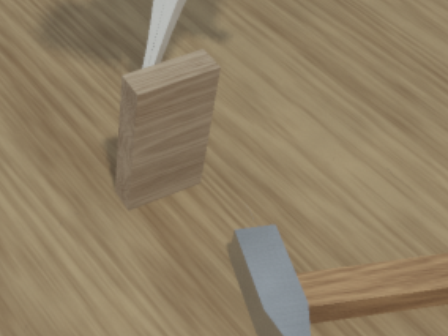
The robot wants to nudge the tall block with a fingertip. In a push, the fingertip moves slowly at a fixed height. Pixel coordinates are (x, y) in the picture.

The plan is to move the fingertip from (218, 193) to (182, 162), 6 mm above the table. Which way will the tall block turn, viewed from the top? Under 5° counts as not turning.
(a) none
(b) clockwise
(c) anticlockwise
c
